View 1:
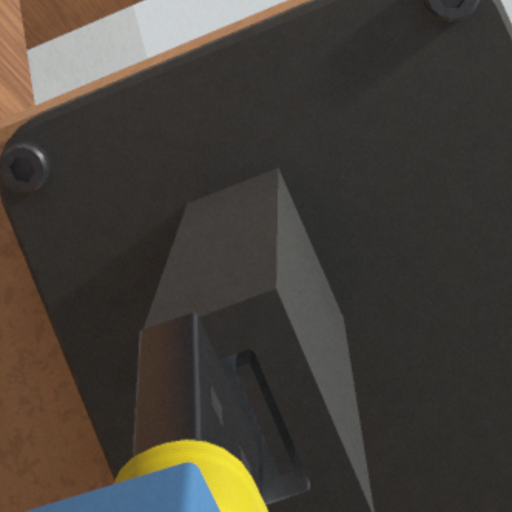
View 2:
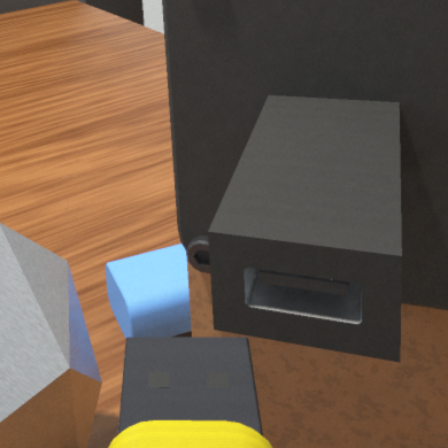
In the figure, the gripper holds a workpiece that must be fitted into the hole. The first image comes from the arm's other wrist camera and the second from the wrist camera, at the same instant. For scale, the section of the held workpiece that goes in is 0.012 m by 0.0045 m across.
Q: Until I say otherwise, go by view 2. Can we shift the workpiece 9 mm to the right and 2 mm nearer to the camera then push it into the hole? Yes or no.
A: No. Swing the workpiece's back end 16° to the left and 4° further from the camera, pivoting on its tip. Then make that move, and push it straight in.
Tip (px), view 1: x=198, y=384
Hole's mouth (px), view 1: x=255, y=427
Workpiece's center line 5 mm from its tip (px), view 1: x=200, y=437
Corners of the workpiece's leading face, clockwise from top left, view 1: x=138, y=328, x=195, y=309, x=257, y=439, x=201, y=456
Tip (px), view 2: x=187, y=354
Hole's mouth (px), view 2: x=301, y=295
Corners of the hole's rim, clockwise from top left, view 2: x=243, y=267, x=361, y=283, x=361, y=324, x=245, y=306
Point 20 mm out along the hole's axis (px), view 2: x=273, y=443
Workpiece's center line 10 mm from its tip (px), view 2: x=190, y=440
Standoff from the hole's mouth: 12 mm
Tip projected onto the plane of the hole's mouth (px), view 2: x=215, y=281
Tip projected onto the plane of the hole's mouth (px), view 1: x=210, y=319
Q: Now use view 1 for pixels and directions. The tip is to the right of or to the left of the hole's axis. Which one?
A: Left
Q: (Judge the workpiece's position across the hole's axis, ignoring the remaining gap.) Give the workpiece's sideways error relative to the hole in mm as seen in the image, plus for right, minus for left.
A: -5 mm
